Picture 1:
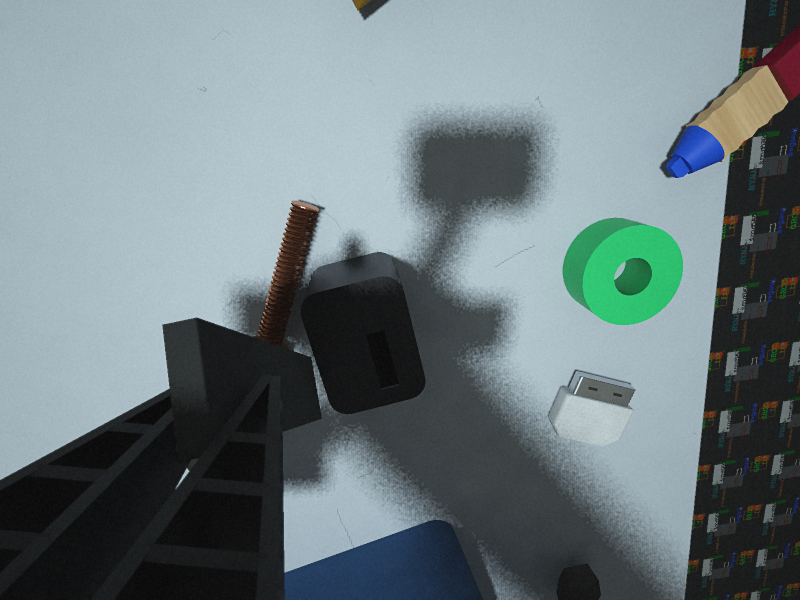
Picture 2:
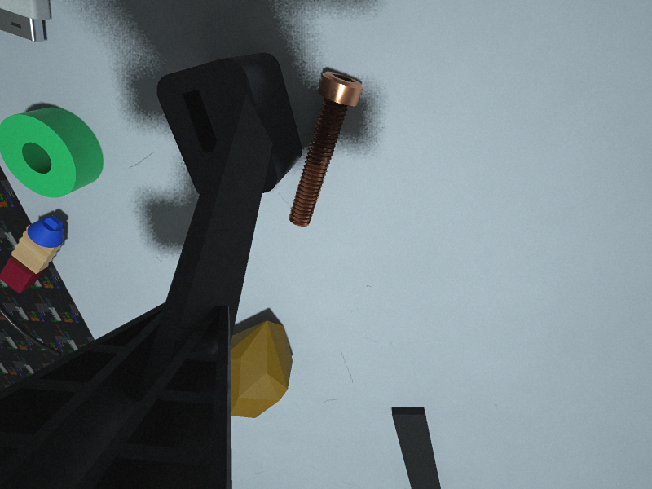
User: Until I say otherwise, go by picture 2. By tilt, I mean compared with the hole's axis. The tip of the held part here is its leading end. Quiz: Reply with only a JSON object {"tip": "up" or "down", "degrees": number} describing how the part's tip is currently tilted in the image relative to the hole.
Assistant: {"tip": "up", "degrees": 29}

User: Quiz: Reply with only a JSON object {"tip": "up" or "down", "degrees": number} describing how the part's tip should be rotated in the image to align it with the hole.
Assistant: {"tip": "down", "degrees": 29}

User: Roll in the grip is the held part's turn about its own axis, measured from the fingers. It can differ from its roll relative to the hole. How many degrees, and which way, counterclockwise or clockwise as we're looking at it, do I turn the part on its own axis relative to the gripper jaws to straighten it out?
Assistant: 16 degrees clockwise

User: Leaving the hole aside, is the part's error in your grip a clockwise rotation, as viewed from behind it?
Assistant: No

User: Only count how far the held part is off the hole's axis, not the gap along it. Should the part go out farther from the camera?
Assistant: Yes

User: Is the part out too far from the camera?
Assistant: No

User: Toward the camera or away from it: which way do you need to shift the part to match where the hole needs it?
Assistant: Away

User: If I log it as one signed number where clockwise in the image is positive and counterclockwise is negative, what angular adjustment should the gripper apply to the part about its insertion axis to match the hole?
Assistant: -2°

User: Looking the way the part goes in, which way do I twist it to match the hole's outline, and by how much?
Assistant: Counterclockwise, 2°
